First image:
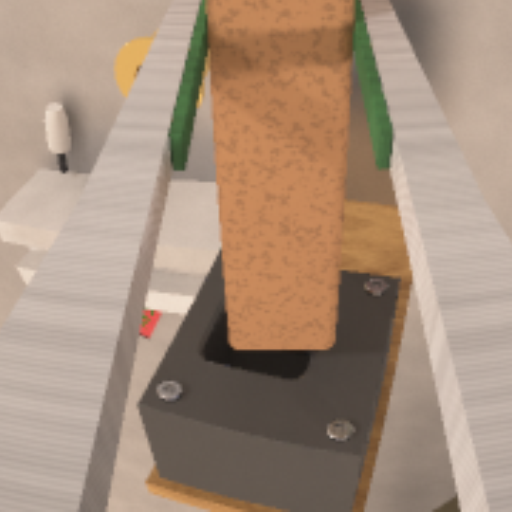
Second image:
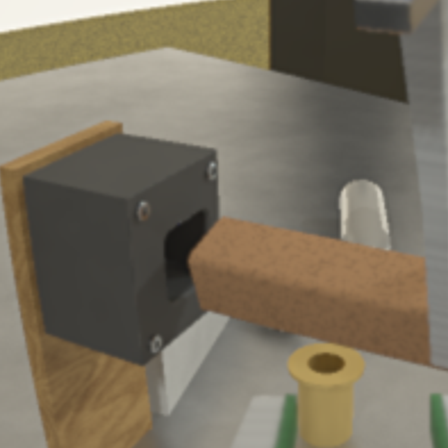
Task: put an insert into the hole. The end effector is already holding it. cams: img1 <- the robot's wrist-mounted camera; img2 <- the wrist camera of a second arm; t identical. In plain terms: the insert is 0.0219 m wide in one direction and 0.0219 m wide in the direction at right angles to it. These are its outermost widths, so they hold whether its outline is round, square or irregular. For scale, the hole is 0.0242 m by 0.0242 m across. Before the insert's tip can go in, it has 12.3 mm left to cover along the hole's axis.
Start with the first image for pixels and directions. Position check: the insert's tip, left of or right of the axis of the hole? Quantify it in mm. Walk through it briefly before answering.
Tip at (282, 312), hole at (264, 330)
Gap along the axis ≈ 12.3 mm
Pushed straight in, it lands at (282, 343)
Its miss has a component of 17.3 px right
Scale that way ≈ 4.37 px/mm
Offset = 17.3 / 4.37 = 4.0 mm
Answer: Right, 4.0 mm
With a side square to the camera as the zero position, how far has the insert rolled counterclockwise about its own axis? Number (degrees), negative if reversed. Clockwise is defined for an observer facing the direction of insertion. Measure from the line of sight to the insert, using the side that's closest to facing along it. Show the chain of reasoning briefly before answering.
Across its tip, its midline runs from (231, 311) to (332, 311)
Square to the camera, that would run from (231, 311) to (332, 311)
So it's rolled about 0°
Answer: 0
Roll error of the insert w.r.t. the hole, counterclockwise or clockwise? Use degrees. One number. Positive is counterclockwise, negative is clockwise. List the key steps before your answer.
Across its tip, its midline runs from (231, 311) to (332, 311)
Matched to the hole, that would run from (233, 302) to (331, 321)
So it's rolled about 16° counterclockwise
Answer: 16
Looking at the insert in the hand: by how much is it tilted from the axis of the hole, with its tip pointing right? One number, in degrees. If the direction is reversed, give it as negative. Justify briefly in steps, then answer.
Tip at (282, 312)
50 mm back along its center line: (281, 141)
If it were straight, that would be at (281, 141)
The difference has a component of 0.0 px right
At about 5.63 px/mm, that's 0.0 / 5.63 = 0.0 mm
Its rear end leans asin(0.0 / 50) = 0° that way
Answer: 0
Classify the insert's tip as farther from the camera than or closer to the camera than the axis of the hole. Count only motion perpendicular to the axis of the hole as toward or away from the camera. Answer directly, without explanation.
Closer
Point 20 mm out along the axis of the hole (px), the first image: (263, 278)
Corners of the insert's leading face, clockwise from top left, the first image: (233, 276), (329, 276), (335, 349), (228, 349)
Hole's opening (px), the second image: (189, 256)
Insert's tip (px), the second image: (213, 263)
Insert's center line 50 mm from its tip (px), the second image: (368, 299)
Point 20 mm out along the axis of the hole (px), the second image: (244, 269)
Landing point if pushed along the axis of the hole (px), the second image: (179, 255)
